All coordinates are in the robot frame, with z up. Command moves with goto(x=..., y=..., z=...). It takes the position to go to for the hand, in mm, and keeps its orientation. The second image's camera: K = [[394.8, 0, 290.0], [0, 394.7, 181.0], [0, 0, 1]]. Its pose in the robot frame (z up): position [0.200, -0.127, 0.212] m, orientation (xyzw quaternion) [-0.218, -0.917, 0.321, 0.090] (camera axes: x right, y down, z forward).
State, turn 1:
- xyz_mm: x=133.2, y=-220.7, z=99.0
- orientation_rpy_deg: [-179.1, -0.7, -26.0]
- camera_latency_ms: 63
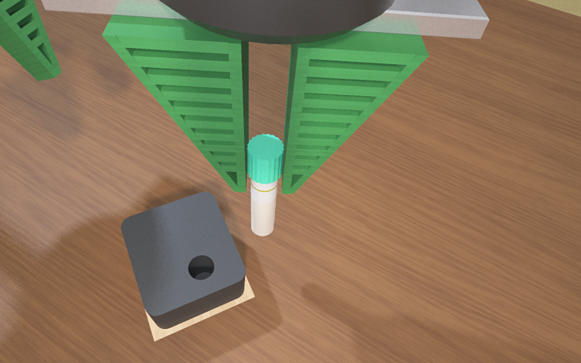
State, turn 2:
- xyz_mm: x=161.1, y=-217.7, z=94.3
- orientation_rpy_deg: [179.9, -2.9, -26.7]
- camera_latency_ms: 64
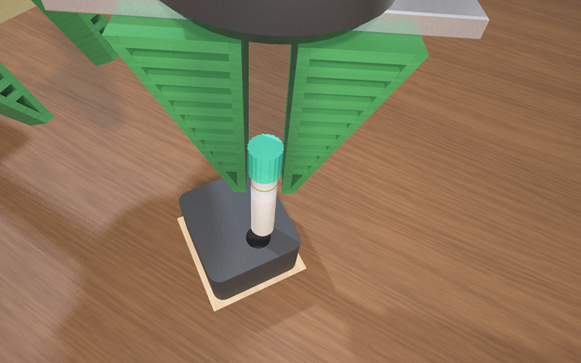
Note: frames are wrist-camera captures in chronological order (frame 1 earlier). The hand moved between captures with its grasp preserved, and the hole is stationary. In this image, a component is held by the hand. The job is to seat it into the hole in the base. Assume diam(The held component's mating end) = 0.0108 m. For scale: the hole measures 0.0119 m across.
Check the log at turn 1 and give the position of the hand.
x=133.2, y=-220.7, z=99.0

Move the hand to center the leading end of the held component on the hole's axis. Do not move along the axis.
goto(x=164.1, y=-215.7, z=94.1)
